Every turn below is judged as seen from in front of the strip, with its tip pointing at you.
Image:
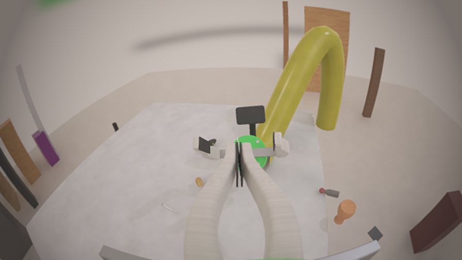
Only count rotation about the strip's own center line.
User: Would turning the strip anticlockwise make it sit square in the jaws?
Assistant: yes
